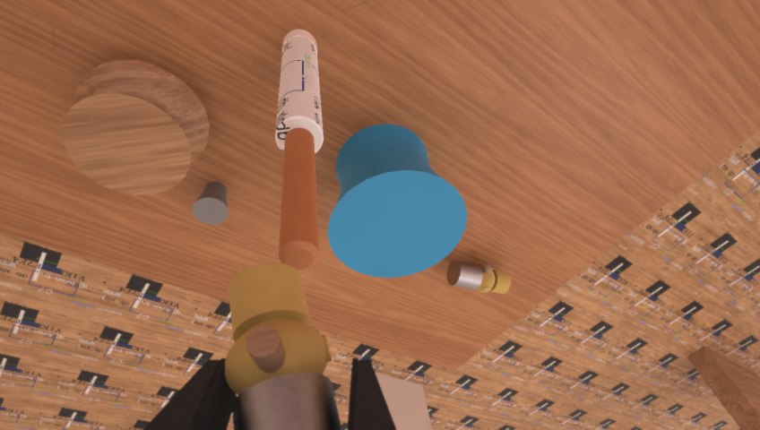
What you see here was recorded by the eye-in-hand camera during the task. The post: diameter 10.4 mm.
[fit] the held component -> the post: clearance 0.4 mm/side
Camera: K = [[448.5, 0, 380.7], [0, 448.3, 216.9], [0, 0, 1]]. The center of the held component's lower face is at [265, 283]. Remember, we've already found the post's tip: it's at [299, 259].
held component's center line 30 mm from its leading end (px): [284, 406]
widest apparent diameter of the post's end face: 29 px
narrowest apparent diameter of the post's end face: 21 px
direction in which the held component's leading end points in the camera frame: [-0.29, -0.73, 0.62]
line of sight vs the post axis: 44.6 deg
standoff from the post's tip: 0.0070 m
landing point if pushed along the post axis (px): [267, 262]

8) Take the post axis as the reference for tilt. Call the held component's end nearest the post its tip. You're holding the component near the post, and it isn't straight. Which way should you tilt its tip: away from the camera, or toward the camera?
away

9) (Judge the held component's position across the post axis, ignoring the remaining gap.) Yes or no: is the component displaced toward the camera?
No

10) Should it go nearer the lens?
Yes
